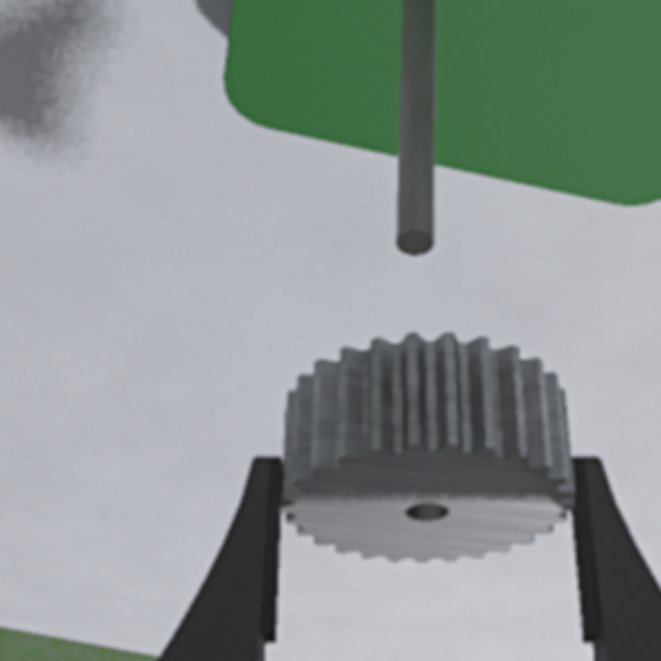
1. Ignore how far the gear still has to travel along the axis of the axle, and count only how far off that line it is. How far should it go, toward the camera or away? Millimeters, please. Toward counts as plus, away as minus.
+3.8 mm
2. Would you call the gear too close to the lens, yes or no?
No
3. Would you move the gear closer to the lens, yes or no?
Yes
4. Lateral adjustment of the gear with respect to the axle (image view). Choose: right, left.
Left
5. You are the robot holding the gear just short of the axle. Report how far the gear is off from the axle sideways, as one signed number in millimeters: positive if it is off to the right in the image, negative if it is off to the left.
+1.7 mm
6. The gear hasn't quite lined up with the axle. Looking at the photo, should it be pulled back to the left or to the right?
It should be pulled back to the left.
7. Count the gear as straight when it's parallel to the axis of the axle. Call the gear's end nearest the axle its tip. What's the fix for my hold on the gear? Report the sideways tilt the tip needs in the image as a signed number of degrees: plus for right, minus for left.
2°
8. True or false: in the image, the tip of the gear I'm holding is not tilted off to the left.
False
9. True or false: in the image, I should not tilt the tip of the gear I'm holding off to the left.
True
